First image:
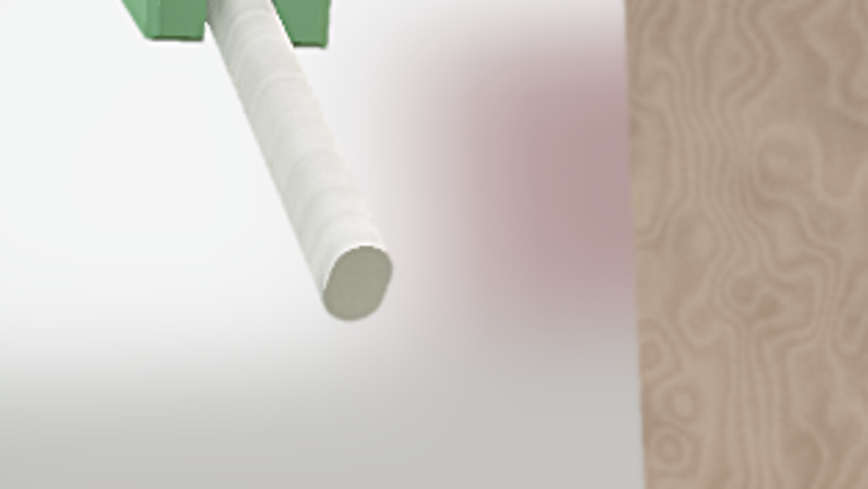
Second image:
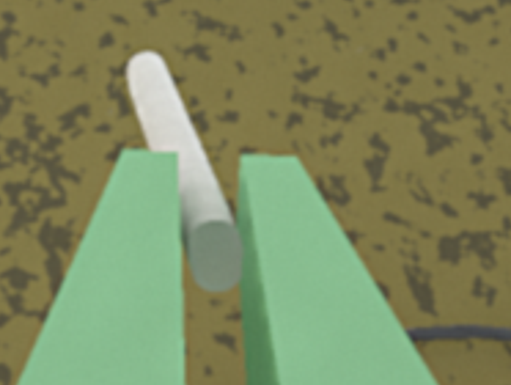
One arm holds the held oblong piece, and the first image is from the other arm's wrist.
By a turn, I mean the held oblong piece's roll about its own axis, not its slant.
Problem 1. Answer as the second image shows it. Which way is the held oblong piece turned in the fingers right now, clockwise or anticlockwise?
anticlockwise
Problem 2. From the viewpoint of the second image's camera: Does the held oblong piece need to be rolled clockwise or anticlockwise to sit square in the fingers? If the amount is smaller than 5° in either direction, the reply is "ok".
clockwise
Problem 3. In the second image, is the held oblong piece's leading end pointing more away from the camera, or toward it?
away
